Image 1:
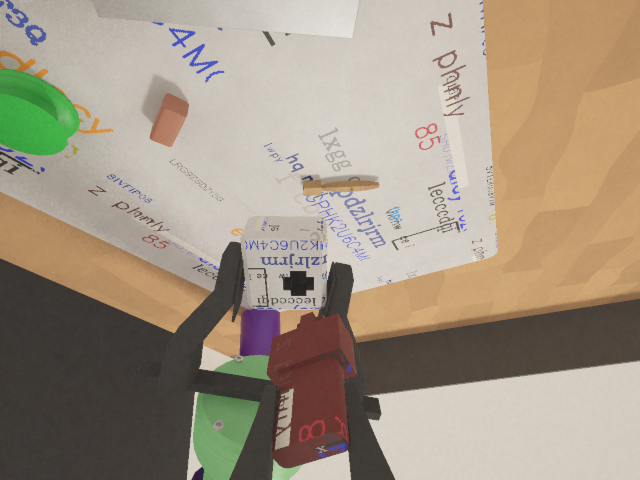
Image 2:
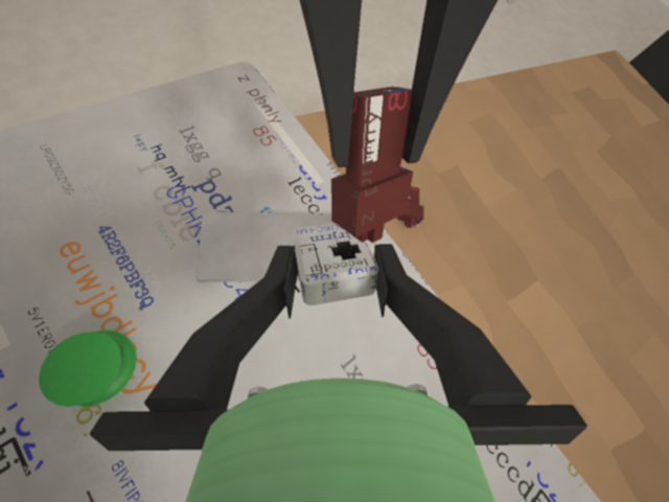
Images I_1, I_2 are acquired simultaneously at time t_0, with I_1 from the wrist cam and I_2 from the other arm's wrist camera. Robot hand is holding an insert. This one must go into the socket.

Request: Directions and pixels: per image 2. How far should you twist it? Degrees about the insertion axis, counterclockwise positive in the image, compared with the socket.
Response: -26

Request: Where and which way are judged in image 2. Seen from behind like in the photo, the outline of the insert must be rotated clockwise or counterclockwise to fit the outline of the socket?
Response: clockwise
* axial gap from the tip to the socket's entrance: 14.6 mm
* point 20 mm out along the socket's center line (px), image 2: (347, 213)
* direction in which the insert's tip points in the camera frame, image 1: [-0.01, -0.45, 0.89]
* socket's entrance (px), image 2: (346, 250)
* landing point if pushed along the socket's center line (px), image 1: (313, 300)
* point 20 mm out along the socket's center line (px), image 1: (295, 315)
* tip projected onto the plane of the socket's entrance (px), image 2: (364, 260)

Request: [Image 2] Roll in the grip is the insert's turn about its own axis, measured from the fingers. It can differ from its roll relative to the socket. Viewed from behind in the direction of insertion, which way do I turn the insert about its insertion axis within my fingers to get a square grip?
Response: Clockwise

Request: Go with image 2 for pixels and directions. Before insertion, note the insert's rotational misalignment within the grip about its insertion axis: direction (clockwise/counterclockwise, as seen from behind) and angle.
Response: Counterclockwise, 25°

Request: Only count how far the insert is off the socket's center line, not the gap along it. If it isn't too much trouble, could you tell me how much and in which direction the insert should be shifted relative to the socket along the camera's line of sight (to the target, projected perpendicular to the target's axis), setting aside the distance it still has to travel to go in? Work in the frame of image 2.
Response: 6.3 mm away from the camera

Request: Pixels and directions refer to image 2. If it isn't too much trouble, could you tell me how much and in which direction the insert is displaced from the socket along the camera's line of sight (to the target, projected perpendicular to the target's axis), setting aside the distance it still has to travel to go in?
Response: 6.3 mm toward the camera
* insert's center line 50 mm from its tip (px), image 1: (310, 445)
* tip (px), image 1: (312, 323)
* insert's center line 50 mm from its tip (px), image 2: (380, 97)
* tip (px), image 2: (367, 234)
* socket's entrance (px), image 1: (298, 283)
